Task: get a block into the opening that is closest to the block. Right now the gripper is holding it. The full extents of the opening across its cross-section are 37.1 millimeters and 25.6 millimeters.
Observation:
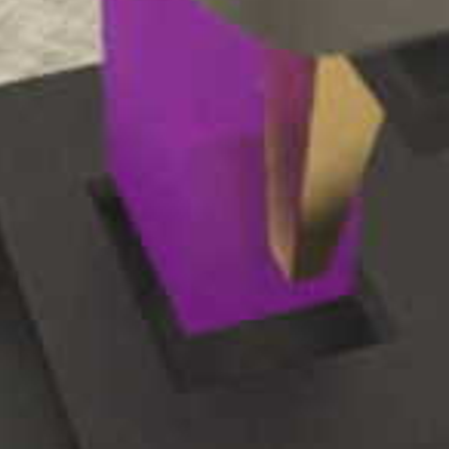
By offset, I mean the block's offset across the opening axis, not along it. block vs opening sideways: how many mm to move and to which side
1.6 mm, right
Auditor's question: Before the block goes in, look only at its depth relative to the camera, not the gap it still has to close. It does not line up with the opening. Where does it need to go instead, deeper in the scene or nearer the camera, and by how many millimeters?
Nearer the camera, 1.3 mm
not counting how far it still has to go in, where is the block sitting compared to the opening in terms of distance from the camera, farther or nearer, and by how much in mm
farther, 1.3 mm
